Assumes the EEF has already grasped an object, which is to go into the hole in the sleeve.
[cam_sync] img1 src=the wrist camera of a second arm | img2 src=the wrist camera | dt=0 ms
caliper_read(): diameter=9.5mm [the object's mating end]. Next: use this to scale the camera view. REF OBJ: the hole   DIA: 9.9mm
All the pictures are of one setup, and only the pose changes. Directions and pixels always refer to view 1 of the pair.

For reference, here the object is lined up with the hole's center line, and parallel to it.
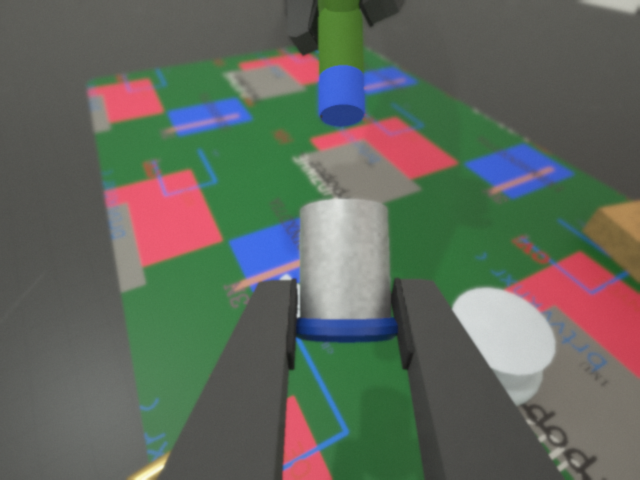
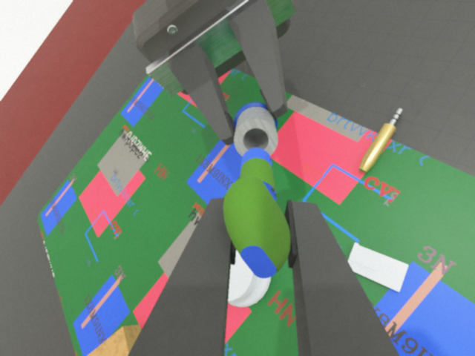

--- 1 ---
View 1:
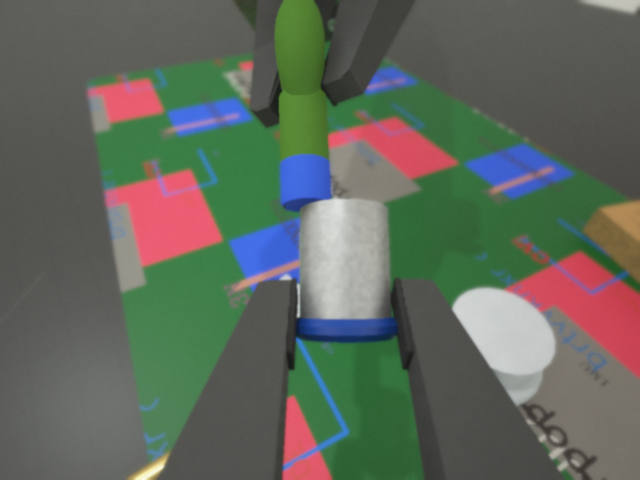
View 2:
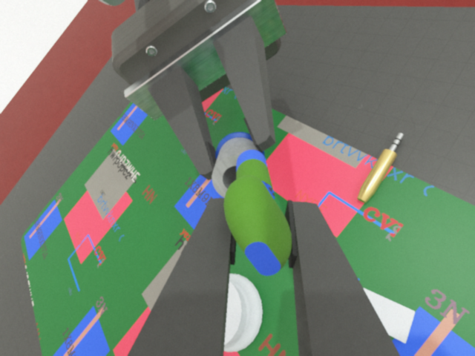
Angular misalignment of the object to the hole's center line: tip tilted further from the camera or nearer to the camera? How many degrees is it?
nearer, 2 degrees
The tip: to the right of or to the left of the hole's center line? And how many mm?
left, 7.0 mm
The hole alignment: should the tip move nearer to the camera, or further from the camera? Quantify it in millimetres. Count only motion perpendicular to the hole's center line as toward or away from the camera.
further, 2.8 mm
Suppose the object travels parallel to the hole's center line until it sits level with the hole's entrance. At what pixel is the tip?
(306, 207)

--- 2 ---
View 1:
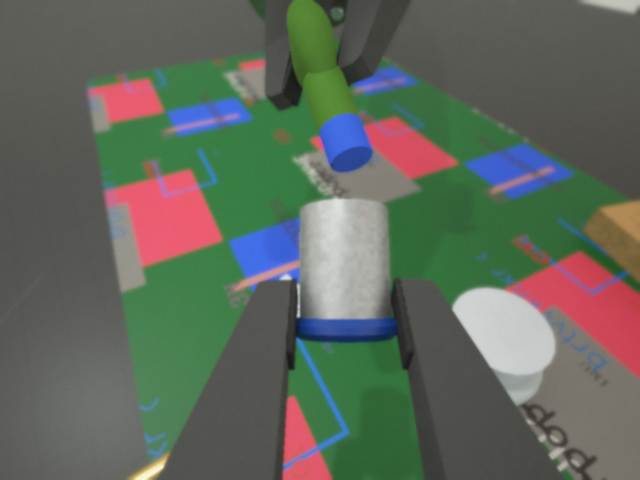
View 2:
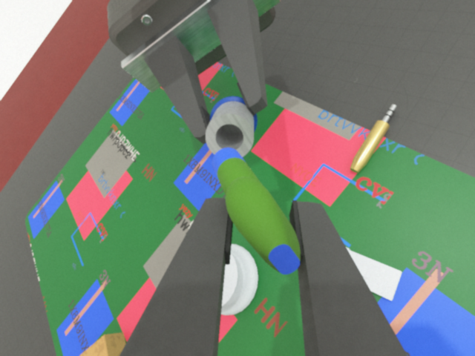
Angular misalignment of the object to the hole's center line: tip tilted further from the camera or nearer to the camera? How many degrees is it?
nearer, 10 degrees
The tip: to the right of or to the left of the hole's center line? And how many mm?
right, 1.9 mm
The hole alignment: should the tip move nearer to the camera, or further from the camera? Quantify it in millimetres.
nearer, 3.3 mm
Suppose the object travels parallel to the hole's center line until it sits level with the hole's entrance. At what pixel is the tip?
(352, 214)

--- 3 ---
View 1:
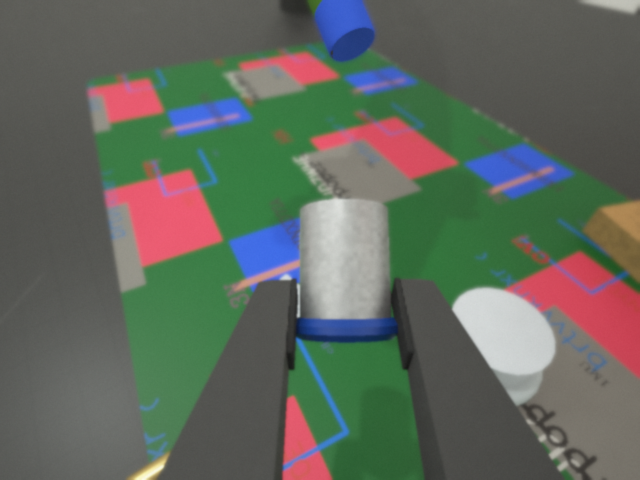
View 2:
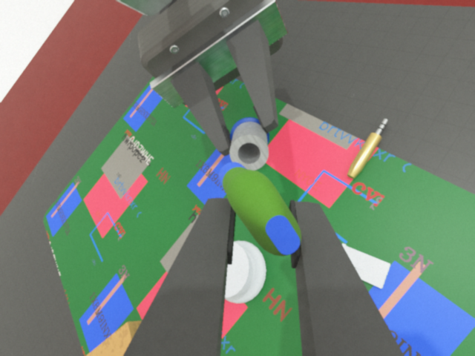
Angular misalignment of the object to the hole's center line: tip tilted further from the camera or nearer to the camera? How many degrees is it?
further, 4 degrees
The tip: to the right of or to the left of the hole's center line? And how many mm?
right, 2.4 mm
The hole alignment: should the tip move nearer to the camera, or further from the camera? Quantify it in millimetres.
further, 6.4 mm
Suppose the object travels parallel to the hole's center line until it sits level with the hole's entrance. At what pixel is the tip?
(356, 201)
